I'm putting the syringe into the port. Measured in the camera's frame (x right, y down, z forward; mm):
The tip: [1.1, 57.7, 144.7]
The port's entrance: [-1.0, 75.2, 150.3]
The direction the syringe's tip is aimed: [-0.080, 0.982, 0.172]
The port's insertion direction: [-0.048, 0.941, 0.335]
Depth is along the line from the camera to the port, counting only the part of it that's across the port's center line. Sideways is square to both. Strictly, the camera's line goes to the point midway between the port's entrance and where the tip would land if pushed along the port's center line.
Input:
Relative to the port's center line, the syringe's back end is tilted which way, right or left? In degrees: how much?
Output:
right, 1 degree
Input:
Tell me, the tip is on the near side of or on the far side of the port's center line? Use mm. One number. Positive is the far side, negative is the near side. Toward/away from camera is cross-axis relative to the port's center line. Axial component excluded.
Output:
1
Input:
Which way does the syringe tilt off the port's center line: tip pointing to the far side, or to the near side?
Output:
near side
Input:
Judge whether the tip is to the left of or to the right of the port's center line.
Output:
right
